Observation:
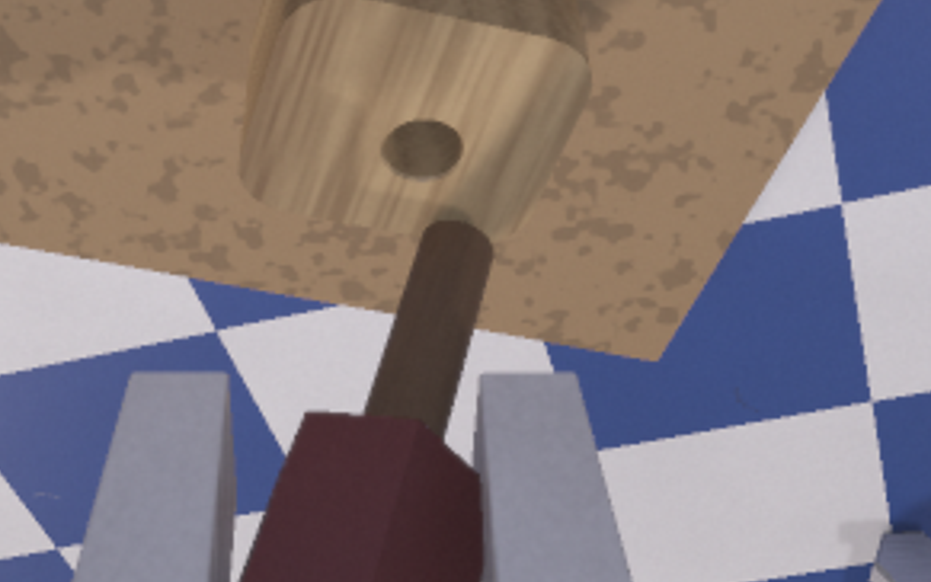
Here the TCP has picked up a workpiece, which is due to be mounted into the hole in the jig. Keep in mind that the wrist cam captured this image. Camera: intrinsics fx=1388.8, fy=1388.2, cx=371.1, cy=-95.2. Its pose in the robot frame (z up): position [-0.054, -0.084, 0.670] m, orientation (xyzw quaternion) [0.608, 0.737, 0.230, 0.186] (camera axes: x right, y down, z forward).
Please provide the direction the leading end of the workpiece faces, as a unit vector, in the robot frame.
[-0.05, 0.27, -0.96]
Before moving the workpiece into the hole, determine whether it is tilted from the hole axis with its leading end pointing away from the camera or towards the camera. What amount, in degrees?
Away, 2°
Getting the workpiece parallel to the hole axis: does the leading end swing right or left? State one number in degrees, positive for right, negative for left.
-16
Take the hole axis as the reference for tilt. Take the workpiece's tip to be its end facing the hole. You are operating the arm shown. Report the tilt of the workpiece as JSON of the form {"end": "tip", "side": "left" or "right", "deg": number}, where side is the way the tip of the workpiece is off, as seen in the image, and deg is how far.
{"end": "tip", "side": "right", "deg": 16}
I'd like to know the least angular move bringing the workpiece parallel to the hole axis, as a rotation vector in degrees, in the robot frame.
[-16, -3, 0]
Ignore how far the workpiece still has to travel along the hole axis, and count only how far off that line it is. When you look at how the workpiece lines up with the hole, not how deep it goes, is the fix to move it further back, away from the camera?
No
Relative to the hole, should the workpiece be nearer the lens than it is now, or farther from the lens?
Nearer
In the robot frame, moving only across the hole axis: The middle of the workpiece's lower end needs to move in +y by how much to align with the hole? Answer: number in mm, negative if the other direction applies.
-5.3
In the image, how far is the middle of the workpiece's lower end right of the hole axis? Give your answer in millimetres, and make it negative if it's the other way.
2.5
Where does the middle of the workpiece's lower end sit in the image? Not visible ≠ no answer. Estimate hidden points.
(458, 244)
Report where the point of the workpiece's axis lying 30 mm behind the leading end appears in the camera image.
(367, 546)
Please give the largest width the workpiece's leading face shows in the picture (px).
75 px
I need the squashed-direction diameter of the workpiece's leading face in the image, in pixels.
50 px
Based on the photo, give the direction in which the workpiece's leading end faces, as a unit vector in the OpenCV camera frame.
[0.27, -0.54, 0.80]
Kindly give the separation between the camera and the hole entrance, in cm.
12.2 cm
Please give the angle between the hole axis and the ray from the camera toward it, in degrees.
44°
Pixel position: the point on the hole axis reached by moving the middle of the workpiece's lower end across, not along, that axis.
(424, 159)
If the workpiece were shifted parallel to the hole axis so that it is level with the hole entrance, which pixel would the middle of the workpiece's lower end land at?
(457, 236)
